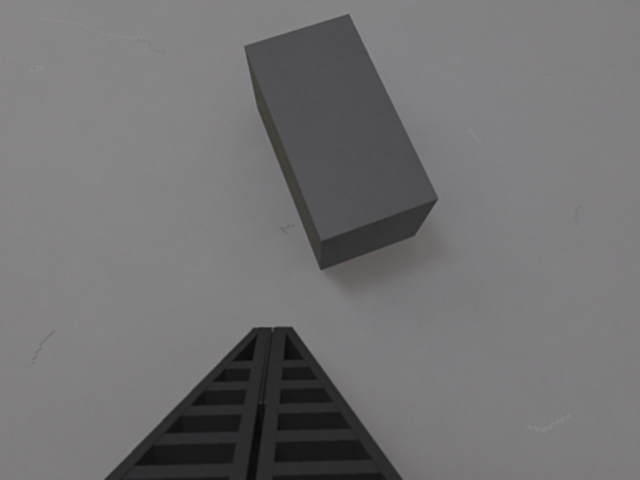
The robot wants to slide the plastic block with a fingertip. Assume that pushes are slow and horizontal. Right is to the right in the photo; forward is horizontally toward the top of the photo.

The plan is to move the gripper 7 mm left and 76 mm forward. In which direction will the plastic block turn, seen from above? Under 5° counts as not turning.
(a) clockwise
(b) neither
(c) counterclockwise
a
